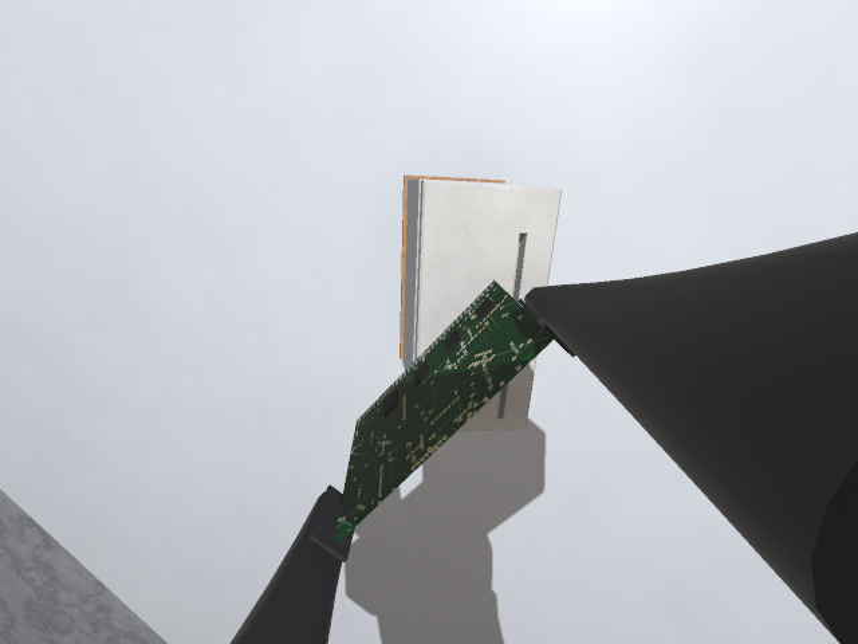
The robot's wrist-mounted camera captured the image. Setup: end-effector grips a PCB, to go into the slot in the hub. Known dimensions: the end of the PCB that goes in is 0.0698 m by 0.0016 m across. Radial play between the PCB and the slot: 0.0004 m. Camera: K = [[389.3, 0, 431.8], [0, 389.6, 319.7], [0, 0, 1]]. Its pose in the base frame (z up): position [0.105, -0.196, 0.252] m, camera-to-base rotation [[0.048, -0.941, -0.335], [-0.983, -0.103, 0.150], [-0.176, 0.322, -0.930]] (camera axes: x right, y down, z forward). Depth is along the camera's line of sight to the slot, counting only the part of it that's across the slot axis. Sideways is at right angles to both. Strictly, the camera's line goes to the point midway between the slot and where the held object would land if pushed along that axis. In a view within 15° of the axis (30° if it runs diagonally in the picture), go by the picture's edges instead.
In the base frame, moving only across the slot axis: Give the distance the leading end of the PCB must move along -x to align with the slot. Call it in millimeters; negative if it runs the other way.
-6.4
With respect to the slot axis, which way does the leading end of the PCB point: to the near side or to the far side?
Far side
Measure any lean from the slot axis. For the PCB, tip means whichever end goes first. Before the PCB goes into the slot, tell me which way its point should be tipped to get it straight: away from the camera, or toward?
Toward
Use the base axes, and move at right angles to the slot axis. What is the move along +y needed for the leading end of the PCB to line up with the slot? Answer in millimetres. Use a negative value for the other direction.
-29.9
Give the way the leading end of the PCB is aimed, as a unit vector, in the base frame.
[-0.02, 0.25, -0.97]
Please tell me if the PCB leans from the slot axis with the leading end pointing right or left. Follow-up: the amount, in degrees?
2° right
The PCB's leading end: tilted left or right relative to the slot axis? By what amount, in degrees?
2° right
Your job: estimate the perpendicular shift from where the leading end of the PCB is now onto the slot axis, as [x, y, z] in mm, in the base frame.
[6.4, -29.9, -9.2]
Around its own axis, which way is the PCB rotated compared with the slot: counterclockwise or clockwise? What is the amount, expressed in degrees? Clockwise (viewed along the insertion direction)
41° clockwise
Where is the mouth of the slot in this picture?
[511, 334]
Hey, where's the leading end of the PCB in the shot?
[423, 354]
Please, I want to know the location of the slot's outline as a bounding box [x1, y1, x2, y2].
[497, 235, 527, 417]
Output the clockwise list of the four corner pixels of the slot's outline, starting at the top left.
[519, 235], [527, 235], [503, 417], [497, 417]
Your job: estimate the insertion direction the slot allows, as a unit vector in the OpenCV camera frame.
[-0.12, -0.34, 0.93]
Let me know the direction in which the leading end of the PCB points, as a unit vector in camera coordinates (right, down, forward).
[-0.08, -0.32, 0.94]
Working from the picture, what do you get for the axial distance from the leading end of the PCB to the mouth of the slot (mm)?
2.6
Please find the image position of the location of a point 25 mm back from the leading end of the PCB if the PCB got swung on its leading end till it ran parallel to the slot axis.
[432, 391]
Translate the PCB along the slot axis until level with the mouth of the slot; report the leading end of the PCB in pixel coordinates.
[423, 351]
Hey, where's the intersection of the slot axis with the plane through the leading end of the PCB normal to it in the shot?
[513, 337]
